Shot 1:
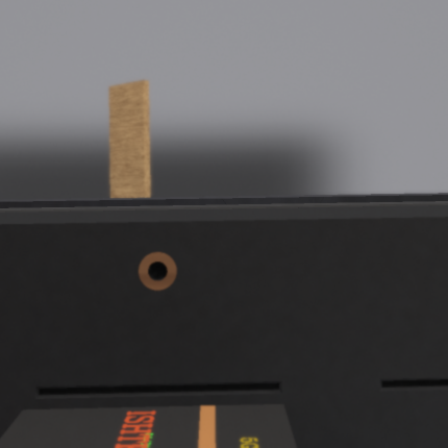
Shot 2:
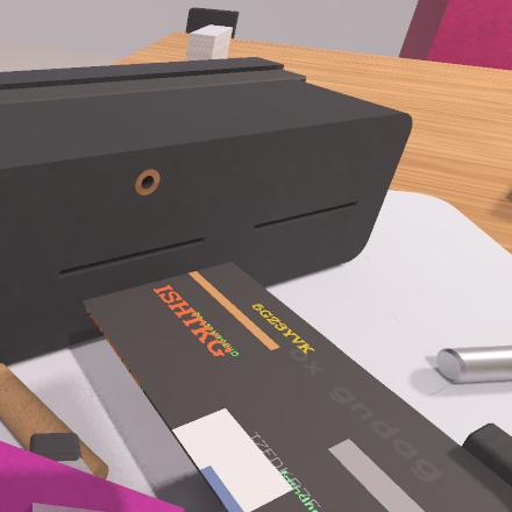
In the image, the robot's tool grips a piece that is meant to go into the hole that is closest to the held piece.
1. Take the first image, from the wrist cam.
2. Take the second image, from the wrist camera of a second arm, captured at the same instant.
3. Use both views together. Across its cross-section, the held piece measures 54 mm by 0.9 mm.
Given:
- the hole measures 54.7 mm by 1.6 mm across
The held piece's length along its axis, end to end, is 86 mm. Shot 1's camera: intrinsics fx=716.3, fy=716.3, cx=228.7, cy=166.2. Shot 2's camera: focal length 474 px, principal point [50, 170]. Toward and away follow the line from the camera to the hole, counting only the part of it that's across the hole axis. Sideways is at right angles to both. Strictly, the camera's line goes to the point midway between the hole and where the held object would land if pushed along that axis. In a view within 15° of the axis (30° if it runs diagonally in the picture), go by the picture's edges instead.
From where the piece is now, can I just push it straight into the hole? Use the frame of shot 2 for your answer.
Yes. It's lined up and straight, so slide it straight in.
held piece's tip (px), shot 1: [153, 408]
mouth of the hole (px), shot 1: [159, 390]
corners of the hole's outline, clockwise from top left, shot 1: [41, 389], [275, 383], [276, 390], [41, 396]
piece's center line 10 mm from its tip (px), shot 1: [149, 425]
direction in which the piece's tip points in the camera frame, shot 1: [-0.02, 0.01, 1.00]
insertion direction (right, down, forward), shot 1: [-0.03, 0.01, 1.00]
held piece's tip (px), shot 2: [161, 280]
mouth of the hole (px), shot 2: [136, 256]
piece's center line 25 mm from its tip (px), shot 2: [218, 339]
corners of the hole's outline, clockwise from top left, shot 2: [63, 271], [202, 238], [201, 242], [62, 275]
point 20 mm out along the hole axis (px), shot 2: [174, 294]
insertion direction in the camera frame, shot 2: [-0.39, -0.41, 0.82]
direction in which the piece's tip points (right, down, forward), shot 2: [-0.39, -0.41, 0.83]
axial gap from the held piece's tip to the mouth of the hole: 13.8 mm
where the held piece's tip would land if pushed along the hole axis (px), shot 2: [136, 255]
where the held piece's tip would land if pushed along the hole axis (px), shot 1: [158, 388]
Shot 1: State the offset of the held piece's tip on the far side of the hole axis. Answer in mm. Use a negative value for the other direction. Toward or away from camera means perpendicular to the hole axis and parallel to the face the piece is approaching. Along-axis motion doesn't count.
-0.3
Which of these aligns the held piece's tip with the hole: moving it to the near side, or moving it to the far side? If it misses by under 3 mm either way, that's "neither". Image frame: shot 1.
neither
